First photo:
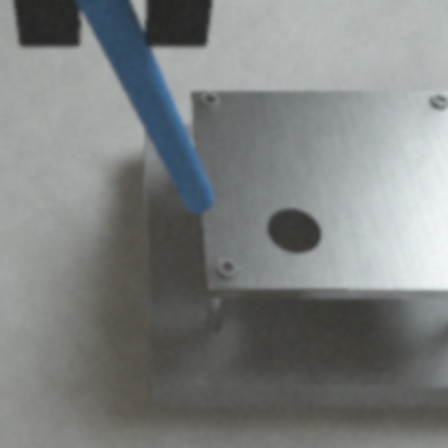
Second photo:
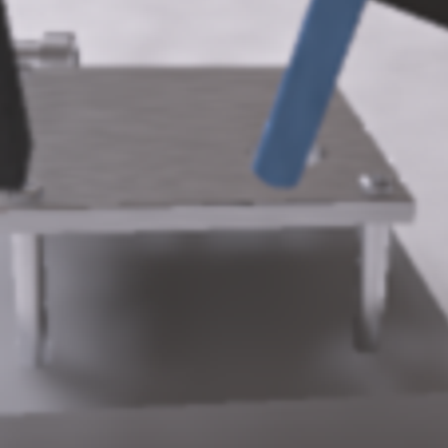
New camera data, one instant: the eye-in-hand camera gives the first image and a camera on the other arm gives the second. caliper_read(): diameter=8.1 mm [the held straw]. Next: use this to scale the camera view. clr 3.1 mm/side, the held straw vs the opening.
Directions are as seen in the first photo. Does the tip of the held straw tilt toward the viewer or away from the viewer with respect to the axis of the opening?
away
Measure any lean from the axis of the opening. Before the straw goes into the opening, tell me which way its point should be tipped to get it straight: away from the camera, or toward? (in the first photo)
Toward
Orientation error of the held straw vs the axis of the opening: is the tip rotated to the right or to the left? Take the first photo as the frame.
right
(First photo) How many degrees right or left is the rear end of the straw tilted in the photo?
11.7° left.
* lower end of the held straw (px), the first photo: (199, 199)
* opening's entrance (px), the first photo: (294, 230)
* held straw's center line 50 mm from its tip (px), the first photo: (155, 107)
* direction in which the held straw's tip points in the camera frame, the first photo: [0.28, 0.40, 0.87]
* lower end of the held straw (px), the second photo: (276, 173)
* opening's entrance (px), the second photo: (286, 152)
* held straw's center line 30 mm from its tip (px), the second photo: (335, 9)
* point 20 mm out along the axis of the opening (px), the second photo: (291, 39)
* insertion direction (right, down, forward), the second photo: [-0.05, 0.86, 0.50]
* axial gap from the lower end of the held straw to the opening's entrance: 5.3 mm
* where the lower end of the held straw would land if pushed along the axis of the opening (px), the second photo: (275, 204)
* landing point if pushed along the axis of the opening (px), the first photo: (197, 210)
